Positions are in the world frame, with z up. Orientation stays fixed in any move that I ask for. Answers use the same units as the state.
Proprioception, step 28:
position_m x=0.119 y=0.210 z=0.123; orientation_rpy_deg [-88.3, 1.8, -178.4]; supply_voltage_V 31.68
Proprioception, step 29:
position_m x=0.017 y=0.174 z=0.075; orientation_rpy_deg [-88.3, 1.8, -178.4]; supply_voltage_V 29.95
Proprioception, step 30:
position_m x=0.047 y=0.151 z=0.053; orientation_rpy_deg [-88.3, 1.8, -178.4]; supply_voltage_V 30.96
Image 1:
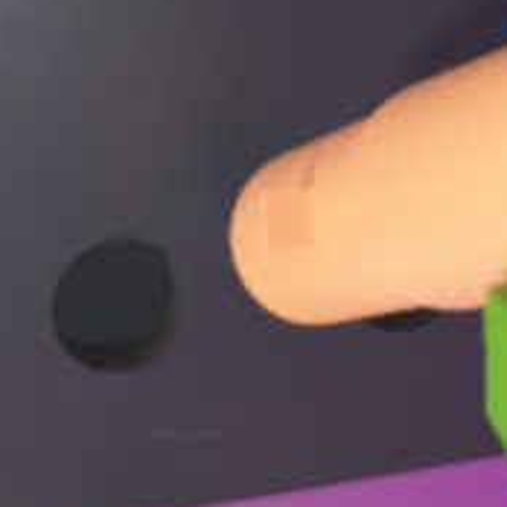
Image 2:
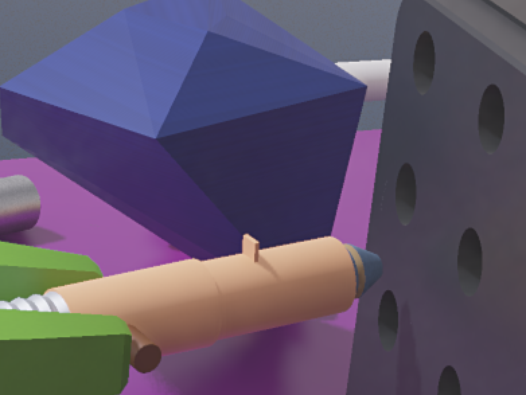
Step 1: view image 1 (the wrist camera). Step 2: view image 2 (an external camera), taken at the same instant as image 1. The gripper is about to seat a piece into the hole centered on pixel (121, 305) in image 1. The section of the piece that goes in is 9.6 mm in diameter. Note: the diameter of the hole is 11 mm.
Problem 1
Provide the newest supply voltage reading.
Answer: 30.96 V

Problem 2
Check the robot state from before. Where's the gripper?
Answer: x=0.047 y=0.151 z=0.053

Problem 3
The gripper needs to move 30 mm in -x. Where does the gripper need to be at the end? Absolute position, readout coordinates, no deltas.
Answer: x=0.017 y=0.151 z=0.053
